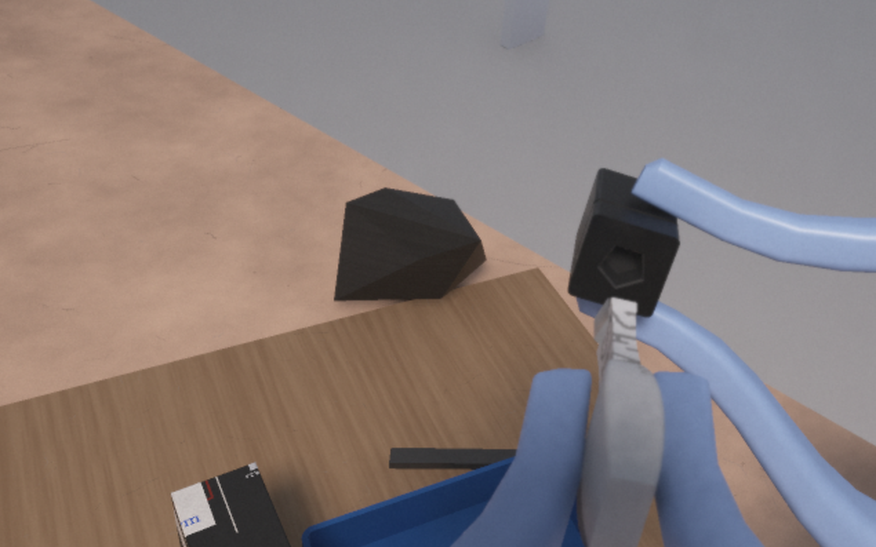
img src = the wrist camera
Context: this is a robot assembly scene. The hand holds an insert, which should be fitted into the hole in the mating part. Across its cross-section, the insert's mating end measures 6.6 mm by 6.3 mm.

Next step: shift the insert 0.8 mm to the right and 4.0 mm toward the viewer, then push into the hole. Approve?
No. Swing the insert's tail end 2° away from the viewer, pivoting on its tip. Roll it 4° clockwise, as seen from its tail end. Then make that move, and push it straight in.
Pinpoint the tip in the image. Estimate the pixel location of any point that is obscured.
(616, 313)
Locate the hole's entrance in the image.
(623, 267)
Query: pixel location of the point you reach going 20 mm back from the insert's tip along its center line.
(617, 379)
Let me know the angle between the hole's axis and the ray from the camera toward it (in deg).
26
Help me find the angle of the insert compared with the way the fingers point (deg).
4
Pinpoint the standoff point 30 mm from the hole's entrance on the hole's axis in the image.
(619, 365)
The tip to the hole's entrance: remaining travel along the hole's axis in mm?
8.4 mm
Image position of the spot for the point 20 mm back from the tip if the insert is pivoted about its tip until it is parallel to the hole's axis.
(612, 384)
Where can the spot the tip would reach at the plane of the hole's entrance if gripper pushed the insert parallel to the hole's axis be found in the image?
(617, 288)
